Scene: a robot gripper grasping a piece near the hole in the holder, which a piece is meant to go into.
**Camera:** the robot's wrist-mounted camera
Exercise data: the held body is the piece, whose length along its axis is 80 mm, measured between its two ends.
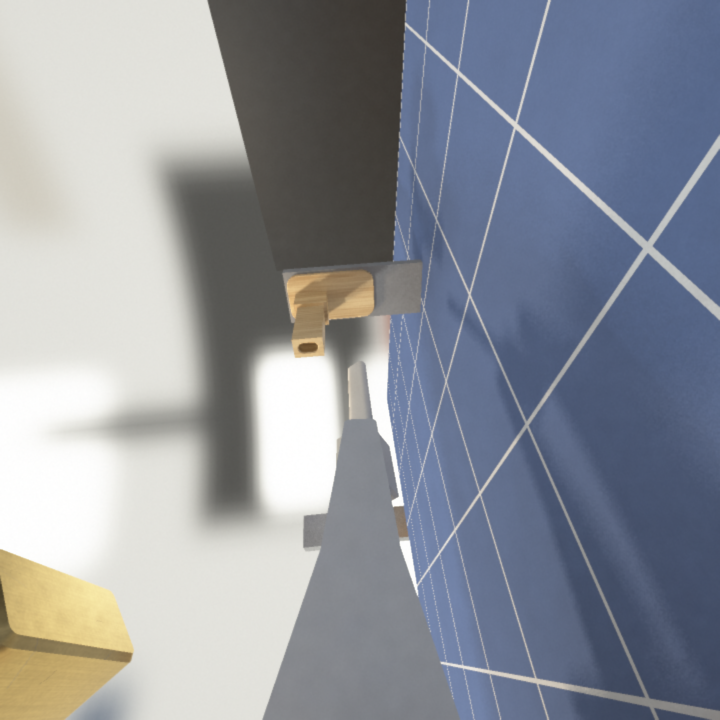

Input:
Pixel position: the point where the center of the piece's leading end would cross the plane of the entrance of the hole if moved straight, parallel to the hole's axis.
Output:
(355, 357)
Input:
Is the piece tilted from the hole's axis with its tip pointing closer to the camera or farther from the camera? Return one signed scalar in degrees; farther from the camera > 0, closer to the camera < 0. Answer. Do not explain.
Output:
7
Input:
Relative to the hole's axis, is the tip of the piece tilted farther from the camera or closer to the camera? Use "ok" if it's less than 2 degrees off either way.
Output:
farther
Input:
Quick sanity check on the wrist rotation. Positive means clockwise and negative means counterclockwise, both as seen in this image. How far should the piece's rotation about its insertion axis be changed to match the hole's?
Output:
30°
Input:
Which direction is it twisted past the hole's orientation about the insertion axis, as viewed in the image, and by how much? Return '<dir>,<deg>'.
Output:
counterclockwise,30
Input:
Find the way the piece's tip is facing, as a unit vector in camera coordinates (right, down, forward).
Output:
[-0.05, -0.44, 0.90]
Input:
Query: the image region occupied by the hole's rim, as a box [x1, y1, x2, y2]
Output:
[298, 342, 318, 352]
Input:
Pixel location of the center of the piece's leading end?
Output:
(356, 368)
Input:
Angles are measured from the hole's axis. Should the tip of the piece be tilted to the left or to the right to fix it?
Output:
The tip should be tilted to the left.
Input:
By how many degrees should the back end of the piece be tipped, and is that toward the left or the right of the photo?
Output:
2°, toward the right.
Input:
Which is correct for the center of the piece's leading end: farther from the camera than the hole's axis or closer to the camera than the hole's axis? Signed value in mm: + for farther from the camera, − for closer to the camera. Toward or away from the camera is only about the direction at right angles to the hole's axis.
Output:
6.1
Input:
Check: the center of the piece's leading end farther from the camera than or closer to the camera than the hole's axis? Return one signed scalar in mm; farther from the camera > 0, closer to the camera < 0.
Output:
6.1
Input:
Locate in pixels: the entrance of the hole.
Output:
(308, 347)
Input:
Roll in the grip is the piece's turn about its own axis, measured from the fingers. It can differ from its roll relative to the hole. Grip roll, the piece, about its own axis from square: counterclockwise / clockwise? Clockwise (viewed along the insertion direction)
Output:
counterclockwise
